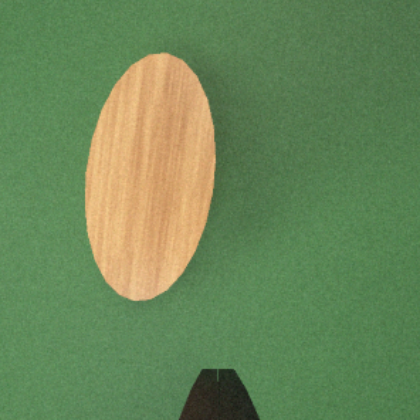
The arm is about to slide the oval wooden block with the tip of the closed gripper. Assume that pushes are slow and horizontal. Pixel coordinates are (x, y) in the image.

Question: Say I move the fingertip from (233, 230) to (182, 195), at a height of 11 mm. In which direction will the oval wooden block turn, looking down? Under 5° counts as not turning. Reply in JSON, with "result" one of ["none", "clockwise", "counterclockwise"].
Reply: {"result": "none"}
